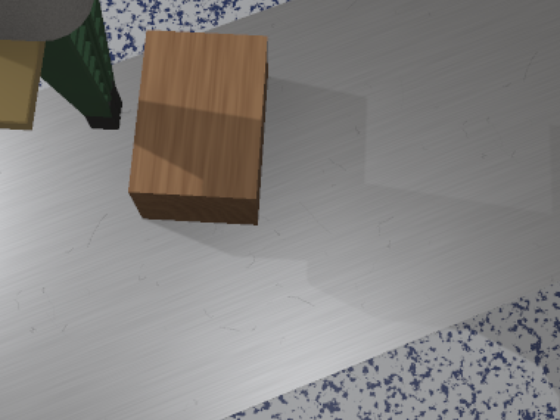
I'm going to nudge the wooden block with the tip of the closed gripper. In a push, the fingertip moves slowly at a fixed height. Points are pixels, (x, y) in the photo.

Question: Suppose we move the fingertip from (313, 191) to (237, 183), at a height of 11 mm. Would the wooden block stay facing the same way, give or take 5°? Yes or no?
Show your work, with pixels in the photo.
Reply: In the photo, it goes mostly left.
The center of mass is at (203, 129). Projected to the push's height, it's at (205, 137).
The push's line passes below the center of mass.
Pushing left, below the center of mass, turns it clockwise.
Answer: No
